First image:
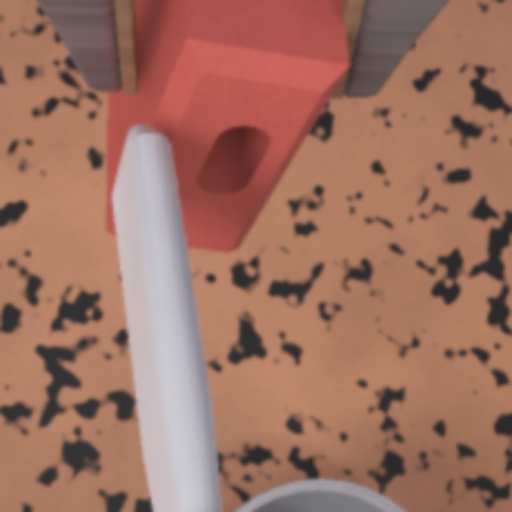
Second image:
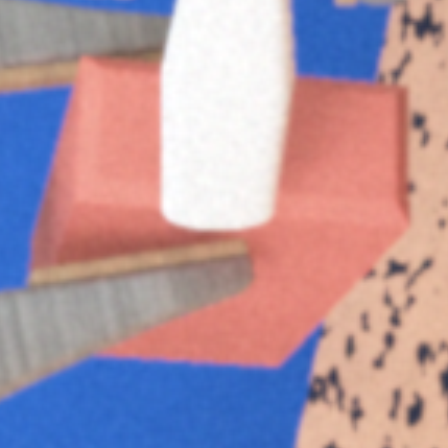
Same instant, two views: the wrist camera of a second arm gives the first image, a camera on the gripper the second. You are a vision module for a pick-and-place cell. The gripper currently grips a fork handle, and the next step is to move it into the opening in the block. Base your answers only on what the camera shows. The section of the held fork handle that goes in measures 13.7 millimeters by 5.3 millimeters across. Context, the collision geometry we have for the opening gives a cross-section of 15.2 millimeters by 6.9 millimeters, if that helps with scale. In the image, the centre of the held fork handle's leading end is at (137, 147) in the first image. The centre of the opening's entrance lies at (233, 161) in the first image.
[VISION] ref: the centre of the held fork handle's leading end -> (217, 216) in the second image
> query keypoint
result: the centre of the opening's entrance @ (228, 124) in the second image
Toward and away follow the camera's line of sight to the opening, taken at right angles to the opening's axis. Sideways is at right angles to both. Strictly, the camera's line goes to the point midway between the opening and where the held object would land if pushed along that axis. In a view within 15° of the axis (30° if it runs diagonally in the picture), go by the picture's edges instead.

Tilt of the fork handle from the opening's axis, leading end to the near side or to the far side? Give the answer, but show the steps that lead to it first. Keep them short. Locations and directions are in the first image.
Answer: Leading end at (137, 147)
30 mm back along its center line: (166, 354)
If it were straight, that would be at (137, 372)
The difference has a component of 14.5 px to the near side
At about 3.93 px/mm, that's 14.5 / 3.93 = 3.7 mm
Its rear end leans asin(3.7 / 30) = 7° that way, so its leading end points to the far side
Answer: far side
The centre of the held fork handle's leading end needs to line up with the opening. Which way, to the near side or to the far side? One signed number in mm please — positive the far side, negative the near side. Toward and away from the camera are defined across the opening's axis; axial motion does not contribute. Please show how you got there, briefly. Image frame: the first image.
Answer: The first image: leading end at (137, 147), opening at (233, 161)
The second image: leading end at (217, 216), opening at (228, 124)
Let g be the gap along the axis, d the offset away from the first image's camera, and s the offset to the right in the first image
s ≈ -11.7 mm
In the first image it looks -2.2 mm out along the axis: 0.83 g + 0.56 d + 0.02 s = -2.2
In the second image it looks 4.1 mm across the axis (right is positive): 0.76 d - 0.65 s = 4.1
Solving: g = 0.7 mm, d = -4.6 mm
Answer: 4.6
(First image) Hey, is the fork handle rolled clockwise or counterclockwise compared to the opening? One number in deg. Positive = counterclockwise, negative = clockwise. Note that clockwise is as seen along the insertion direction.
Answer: 1
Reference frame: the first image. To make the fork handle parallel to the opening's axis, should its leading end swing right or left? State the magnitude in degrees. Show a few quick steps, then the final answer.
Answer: Leading end at (137, 147)
30 mm back along its center line: (166, 354)
If it were straight, that would be at (137, 372)
The difference has a component of 29.7 px right
At about 9.19 px/mm, that's 29.7 / 9.19 = 3.2 mm
Its rear end leans asin(3.2 / 30) = 6° that way, so its leading end points left
Answer: 6° right
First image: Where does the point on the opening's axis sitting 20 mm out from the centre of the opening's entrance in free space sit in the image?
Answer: (239, 303)
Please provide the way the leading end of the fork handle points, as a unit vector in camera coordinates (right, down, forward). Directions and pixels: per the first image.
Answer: [-0.14, -0.81, 0.57]
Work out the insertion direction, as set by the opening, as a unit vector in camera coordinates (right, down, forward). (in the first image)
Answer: [-0.03, -0.88, 0.47]
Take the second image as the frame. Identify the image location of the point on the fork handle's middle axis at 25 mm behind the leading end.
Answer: (224, 132)
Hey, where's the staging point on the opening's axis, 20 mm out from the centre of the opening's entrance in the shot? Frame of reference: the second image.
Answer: (259, 65)
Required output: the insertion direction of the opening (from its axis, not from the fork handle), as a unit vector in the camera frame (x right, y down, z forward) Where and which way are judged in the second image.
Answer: [-0.19, 0.28, 0.94]
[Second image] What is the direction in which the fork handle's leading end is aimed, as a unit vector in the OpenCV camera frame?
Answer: [-0.04, 0.35, 0.94]
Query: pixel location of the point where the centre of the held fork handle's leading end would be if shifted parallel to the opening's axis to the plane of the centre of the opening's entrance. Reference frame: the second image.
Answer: (216, 218)
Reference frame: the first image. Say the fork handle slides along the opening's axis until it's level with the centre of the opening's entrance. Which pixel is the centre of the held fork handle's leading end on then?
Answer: (137, 142)
